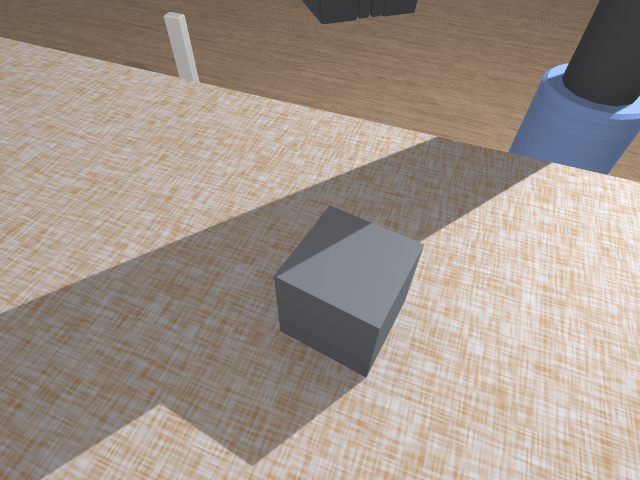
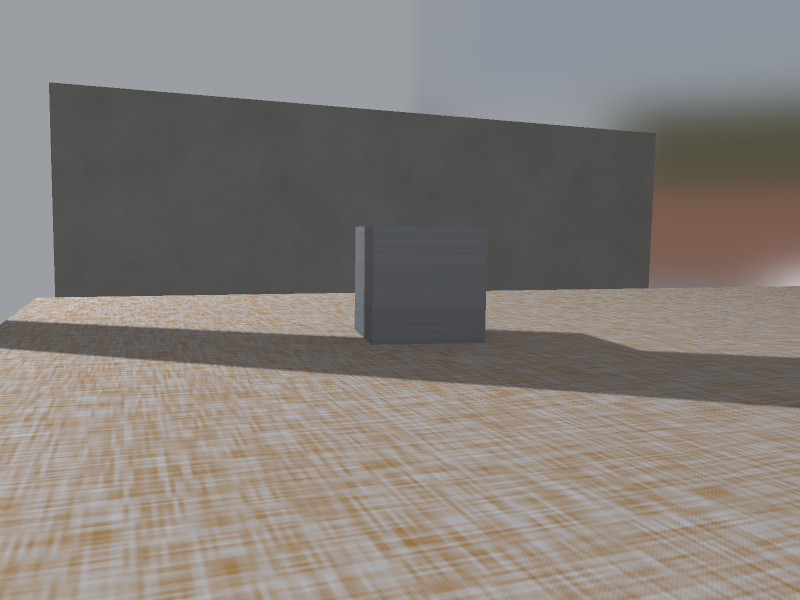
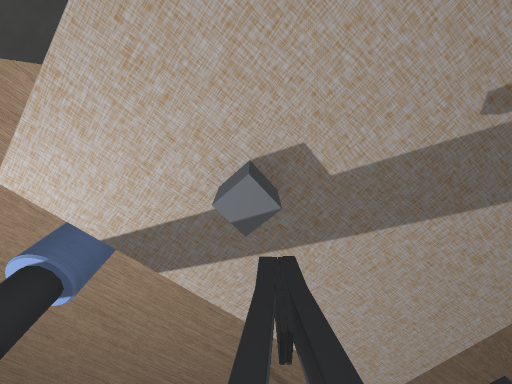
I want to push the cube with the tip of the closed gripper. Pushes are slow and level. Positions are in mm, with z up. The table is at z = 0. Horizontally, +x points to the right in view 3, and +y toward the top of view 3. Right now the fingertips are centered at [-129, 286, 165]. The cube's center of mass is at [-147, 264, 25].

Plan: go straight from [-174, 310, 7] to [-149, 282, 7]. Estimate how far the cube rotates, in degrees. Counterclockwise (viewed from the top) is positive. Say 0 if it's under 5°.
-32
